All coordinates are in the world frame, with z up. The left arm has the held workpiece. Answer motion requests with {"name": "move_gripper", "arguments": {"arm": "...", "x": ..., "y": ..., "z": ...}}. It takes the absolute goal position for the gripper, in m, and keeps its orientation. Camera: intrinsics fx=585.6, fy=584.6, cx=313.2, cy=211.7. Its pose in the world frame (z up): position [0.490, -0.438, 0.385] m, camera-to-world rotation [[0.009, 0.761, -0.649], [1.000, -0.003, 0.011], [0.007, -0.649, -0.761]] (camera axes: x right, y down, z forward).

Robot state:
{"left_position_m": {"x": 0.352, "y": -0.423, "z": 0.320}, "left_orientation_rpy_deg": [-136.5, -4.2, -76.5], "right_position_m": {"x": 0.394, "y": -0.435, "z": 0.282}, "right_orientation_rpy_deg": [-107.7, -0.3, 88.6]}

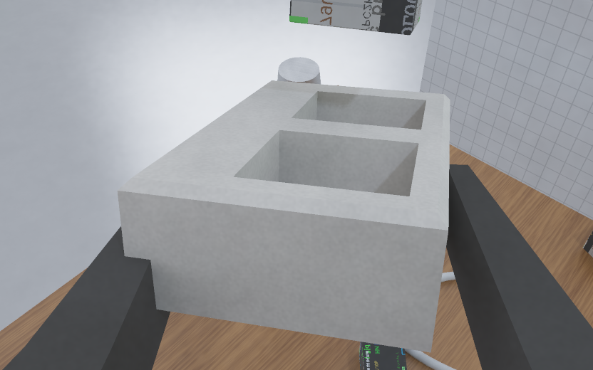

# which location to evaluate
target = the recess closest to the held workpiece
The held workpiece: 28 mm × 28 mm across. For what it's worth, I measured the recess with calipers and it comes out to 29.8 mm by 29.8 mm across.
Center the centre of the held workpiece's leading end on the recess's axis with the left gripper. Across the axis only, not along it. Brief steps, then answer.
Now at {"x": 0.352, "y": -0.423, "z": 0.320}
Move by {"x": 0.007, "y": 0.002, "z": 0.003}
x: 0.352 + 0.007 = 0.359
y: -0.423 + 0.002 = -0.421
z: 0.320 + 0.003 = 0.323
Answer: {"name": "move_gripper", "arguments": {"arm": "left", "x": 0.359, "y": -0.421, "z": 0.323}}

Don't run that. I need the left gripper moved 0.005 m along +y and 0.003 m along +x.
{"name": "move_gripper", "arguments": {"arm": "left", "x": 0.355, "y": -0.418, "z": 0.320}}
